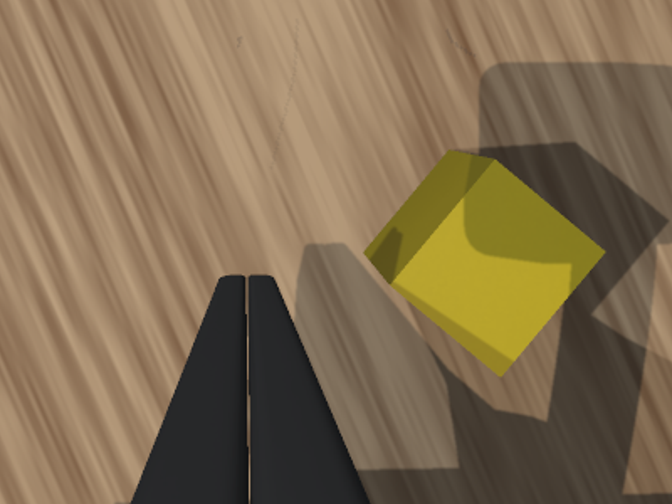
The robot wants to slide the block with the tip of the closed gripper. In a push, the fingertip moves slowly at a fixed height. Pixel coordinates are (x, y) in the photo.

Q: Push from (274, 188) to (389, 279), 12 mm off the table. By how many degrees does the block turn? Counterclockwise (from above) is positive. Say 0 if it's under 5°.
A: 32
